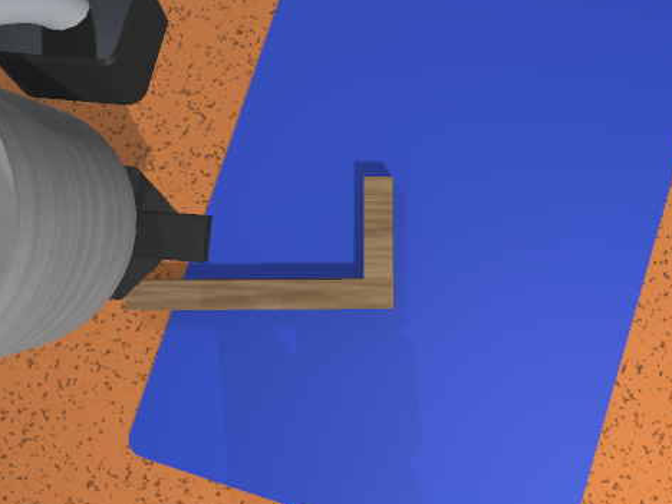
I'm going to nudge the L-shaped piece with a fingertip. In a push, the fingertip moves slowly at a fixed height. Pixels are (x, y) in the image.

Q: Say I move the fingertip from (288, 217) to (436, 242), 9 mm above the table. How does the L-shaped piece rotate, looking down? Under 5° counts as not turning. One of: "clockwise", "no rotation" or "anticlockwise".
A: clockwise
